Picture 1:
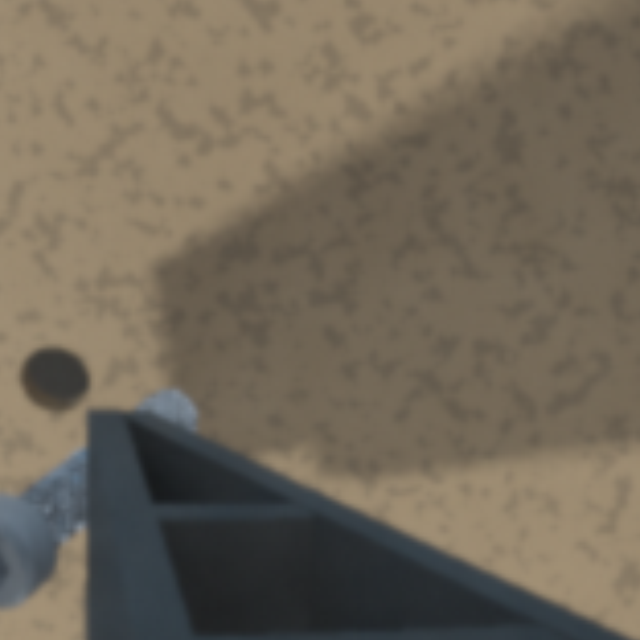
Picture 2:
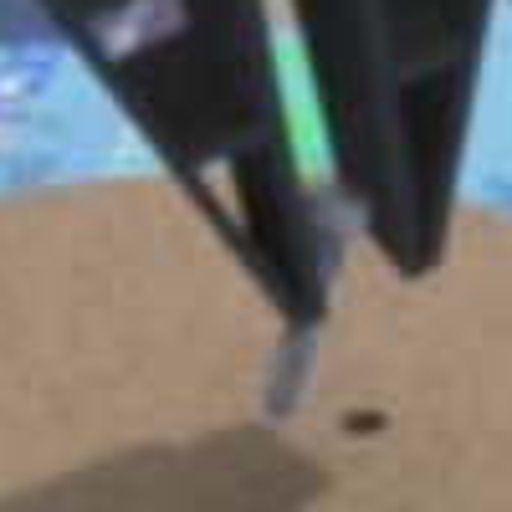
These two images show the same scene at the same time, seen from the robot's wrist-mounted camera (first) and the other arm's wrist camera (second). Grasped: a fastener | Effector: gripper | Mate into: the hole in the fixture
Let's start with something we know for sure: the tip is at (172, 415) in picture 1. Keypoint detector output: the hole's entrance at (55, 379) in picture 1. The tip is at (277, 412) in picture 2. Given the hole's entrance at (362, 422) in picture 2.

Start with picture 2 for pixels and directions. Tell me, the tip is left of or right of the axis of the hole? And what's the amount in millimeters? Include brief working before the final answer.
Tip at (277, 412), hole at (362, 422)
Gap along the axis ≈ 3.1 mm
Pushed straight in, it lands at (279, 439)
Its miss has a component of 84.3 px left
Scale that way ≈ 10.21 px/mm
Offset = 84.3 / 10.21 = 8.3 mm
Answer: left, 8.3 mm
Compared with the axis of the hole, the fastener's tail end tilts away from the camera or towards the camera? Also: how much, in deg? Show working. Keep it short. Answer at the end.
If it were straight, the fastener would be seen about 60° from end-on
It's seen about 68° from end-on
Its tail end leans 68 - 60 = 8° away from the camera, so its tip points towards the camera
Answer: away, 8°
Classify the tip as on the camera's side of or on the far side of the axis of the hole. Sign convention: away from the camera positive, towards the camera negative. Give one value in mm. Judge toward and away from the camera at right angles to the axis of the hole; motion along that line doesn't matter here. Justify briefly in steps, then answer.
Picture 2: tip at (277, 412), hole at (362, 422)
Picture 1: tip at (172, 415), hole at (55, 379)
Let g be the gap along the axis, d the offset away from picture 2's camera, and s the offset to the right in picture 2
s ≈ -8.3 mm
In picture 2 it looks 1.2 mm out along the axis: 0.86 g + 0.5 d + 0.01 s = 1.2
In picture 1 it looks -1.5 mm out along the axis: 0.45 g + 0.89 d + 0.05 s = -1.5
Solving: g = 3.1 mm, d = -2.8 mm
Answer: -2.8
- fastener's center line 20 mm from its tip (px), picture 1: (13, 541)
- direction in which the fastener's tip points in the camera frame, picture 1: [0.53, -0.28, 0.80]
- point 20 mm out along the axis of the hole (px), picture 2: (357, 239)
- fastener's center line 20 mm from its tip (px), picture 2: (333, 222)
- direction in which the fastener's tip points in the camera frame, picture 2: [-0.27, 0.91, 0.32]
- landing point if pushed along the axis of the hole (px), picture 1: (179, 396)
